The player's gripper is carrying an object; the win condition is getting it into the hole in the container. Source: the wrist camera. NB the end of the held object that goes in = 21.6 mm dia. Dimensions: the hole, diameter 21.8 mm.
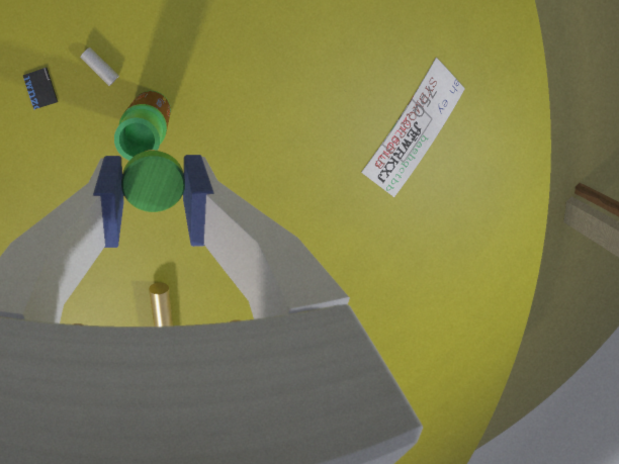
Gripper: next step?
Swing the object's back end 7° left, pivoting on its leading end. Move the object 13.4 mm left. Then push it straight in.
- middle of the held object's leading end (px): (152, 166)
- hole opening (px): (136, 140)
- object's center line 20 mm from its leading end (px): (153, 183)
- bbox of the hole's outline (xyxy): [119, 123, 154, 157]
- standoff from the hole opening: 30.4 mm
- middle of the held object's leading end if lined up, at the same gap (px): (129, 157)
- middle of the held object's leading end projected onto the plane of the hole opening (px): (157, 148)
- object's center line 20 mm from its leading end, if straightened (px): (148, 180)
